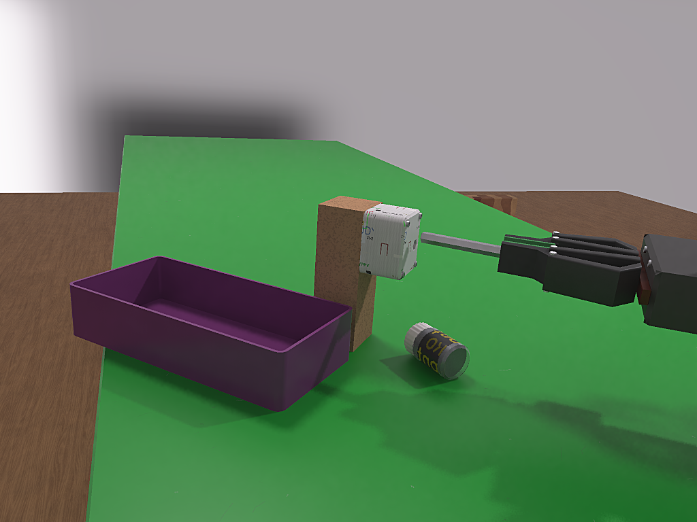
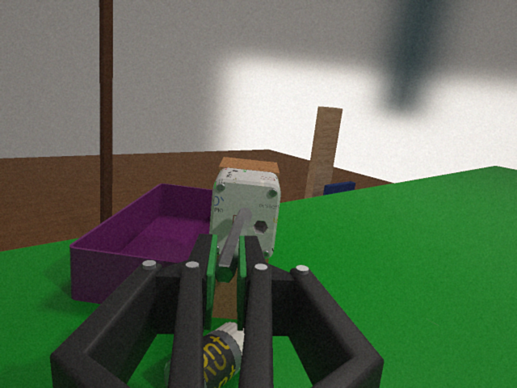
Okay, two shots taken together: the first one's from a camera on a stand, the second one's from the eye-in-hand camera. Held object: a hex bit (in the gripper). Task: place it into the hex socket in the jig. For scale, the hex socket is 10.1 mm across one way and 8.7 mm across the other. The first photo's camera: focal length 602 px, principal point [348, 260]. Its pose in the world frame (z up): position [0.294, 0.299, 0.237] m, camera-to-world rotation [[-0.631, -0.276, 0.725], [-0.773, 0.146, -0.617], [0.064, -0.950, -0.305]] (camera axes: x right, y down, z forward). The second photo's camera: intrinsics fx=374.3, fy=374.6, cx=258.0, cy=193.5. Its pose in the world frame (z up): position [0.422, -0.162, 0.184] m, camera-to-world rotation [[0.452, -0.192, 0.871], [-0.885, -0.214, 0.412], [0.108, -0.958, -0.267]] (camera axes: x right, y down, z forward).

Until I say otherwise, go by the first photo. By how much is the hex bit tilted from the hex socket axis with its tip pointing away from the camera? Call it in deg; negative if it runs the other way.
4
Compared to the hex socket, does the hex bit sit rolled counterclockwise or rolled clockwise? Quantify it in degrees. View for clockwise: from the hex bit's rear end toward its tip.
counterclockwise, 2 deg
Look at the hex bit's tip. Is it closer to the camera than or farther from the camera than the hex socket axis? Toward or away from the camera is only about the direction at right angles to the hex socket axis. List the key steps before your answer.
The first photo: tip at [422, 236], hex socket at [414, 245]
The second photo: tip at [244, 213], hex socket at [260, 227]
Let g be the gap along the axis, d the offset away from the first photo's camera, and s the offset downward in the first photo
s ≈ -7.8 mm
In the first photo it looks 4.7 mm out along the axis: 0.96 g + 0.27 d = 4.7
In the second photo it looks -9.6 mm across the axis (right is positive): 0.92 d - 0.39 s = -9.6
Solving: g = 8.8 mm, d = -13.7 mm
=> closer
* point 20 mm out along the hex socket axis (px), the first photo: [437, 249]
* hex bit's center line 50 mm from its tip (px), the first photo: [481, 248]
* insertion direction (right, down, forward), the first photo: [-0.91, -0.18, 0.36]
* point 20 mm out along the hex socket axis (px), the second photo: [260, 238]
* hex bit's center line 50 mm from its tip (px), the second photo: [234, 244]
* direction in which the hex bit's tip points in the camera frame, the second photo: [0.07, -0.26, 0.96]
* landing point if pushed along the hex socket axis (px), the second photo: [245, 209]
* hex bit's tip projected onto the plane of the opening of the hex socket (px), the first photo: [412, 235]
